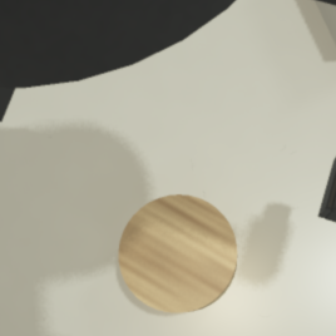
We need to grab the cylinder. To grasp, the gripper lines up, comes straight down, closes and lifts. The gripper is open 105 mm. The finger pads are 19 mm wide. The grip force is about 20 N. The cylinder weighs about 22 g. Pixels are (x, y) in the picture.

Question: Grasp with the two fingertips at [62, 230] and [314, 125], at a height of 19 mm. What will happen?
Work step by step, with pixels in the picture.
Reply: Way in: clear.
The fingers overlap it by 7 mm from their tips.
They only catch its edge, so the first finger pushes it aside.
Answer: A finger catches its edge, and pushes it aside.
